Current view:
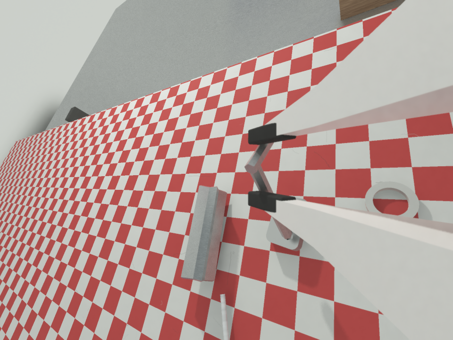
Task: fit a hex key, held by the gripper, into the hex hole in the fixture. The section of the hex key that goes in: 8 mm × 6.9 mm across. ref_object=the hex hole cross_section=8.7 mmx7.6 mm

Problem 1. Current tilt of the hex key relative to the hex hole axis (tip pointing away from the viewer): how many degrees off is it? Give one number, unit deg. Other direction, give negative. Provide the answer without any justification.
-14

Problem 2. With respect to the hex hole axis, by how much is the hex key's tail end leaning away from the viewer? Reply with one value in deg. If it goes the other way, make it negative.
14

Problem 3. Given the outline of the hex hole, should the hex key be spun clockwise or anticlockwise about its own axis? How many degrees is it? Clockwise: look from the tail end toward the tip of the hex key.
4° clockwise

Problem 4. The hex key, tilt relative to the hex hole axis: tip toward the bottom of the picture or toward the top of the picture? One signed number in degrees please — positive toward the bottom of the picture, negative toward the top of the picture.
22

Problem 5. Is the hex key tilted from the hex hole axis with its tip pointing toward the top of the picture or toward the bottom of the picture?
down

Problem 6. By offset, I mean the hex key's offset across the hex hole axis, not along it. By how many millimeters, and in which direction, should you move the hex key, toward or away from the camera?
2.7 mm away from the camera

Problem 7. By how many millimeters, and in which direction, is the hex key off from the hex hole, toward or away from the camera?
2.7 mm toward the camera
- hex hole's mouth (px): [288, 234]
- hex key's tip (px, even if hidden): [287, 235]
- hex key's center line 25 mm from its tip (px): [277, 214]
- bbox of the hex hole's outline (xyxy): [283, 229, 293, 239]
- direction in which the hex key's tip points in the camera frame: [0.43, 0.75, 0.50]

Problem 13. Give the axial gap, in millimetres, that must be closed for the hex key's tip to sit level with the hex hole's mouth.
Unclear at this size: probably 0 to 17 mm. A closer look would settle it.
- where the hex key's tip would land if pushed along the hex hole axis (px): [291, 237]
